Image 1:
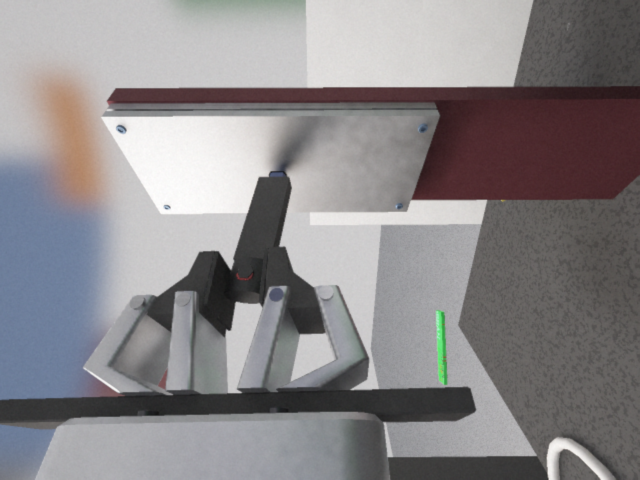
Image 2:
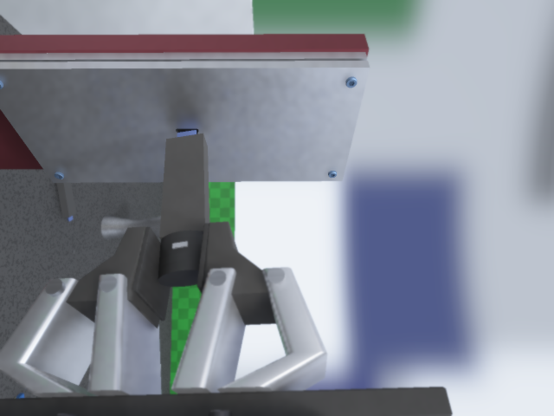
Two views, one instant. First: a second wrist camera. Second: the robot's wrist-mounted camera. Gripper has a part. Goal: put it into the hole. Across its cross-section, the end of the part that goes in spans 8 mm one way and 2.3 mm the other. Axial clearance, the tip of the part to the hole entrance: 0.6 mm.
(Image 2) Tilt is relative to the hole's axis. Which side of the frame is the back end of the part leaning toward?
Right
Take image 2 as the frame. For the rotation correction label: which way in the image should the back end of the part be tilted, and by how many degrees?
Left, 6°
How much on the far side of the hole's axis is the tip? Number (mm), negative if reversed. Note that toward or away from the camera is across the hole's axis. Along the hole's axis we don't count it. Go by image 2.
0
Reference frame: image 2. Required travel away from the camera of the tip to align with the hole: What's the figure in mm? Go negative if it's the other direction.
0
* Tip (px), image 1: (277, 174)
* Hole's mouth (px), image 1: (277, 173)
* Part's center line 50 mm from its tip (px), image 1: (254, 262)
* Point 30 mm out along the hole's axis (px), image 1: (272, 221)
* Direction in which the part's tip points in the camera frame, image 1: [0.10, -0.80, 0.59]
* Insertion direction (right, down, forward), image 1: [-0.01, -0.81, 0.59]
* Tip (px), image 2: (187, 133)
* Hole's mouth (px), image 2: (187, 132)
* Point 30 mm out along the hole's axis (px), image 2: (177, 188)
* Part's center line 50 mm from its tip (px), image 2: (185, 236)
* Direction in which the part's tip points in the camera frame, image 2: [-0.12, -0.80, 0.58]
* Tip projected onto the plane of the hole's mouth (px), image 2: (187, 132)
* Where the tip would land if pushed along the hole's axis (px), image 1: (277, 173)
